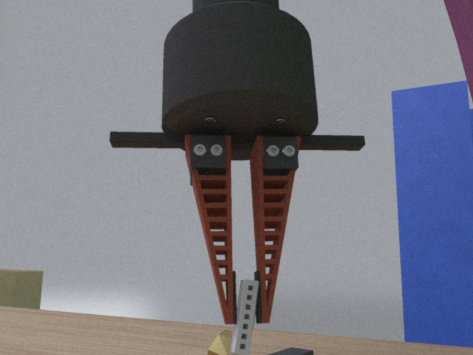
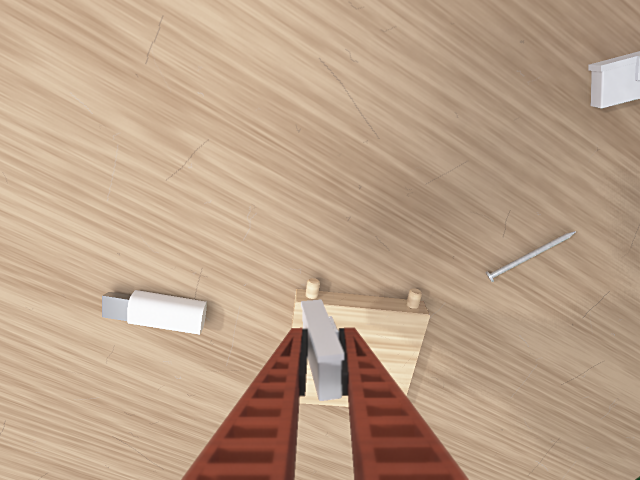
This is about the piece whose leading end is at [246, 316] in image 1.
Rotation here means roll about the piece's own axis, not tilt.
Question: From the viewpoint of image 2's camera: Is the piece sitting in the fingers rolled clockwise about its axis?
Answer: No
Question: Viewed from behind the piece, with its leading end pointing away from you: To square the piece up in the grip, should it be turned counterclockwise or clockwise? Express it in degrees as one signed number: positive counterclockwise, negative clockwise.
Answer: -10
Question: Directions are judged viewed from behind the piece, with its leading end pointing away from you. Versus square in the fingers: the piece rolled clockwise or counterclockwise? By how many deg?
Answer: 10° counterclockwise
